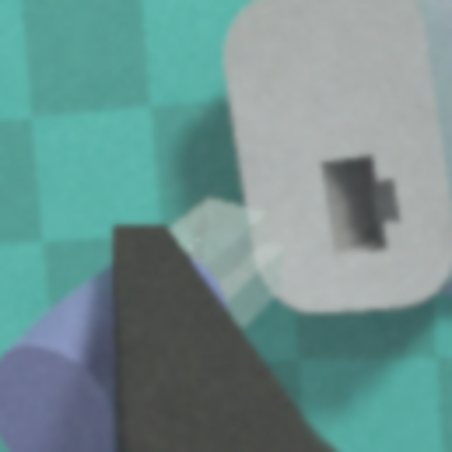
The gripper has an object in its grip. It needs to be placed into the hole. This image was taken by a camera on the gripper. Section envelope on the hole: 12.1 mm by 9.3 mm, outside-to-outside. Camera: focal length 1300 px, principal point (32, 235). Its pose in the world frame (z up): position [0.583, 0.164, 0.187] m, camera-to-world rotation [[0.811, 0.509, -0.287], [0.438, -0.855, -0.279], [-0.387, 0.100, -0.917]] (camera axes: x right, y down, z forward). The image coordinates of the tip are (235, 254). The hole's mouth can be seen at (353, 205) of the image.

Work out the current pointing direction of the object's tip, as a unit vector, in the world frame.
[0.04, 0.34, -0.94]
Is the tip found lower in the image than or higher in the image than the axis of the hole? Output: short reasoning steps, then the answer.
Tip at (235, 254), hole at (353, 205)
Gap along the axis ≈ 33.7 mm
Pushed straight in, it lands at (360, 216)
Its miss has a component of 12.7 px down in the image
Scale that way ≈ 7.97 px/mm
Offset = 12.7 / 7.97 = 1.6 mm
=> Lower
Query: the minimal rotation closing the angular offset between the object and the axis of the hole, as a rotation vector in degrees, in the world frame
[-11, -8, -3]
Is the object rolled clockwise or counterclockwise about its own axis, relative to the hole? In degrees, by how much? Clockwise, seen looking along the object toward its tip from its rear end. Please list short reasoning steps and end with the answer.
Across its tip, its midline runs from (197, 244) to (274, 265)
Matched to the hole, that would run from (198, 258) to (272, 250)
So it's rolled about 21° clockwise
=> Clockwise, 21°
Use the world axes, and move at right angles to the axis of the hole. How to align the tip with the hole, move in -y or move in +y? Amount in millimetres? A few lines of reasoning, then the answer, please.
Move down in the image ≈ -1.6 mm, along [0.73, -0.68, 0.04]
Move away from the camera ≈ 0.4 mm, along [-0.66, -0.72, -0.24]
y: -1.6 × -0.68 + 0.4 × -0.72 = 0.8 mm
=> +y, 0.8 mm
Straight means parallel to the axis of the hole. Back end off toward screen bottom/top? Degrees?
Toward screen bottom, 14°
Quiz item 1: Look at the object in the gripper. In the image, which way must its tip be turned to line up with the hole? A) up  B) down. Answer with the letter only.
B
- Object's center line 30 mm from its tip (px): (89, 382)
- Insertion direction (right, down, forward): [0.59, -0.13, 0.80]
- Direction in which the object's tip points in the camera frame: [0.54, -0.36, 0.76]
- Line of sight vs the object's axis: 34°
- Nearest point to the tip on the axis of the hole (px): (227, 241)
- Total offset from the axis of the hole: 1.6 mm
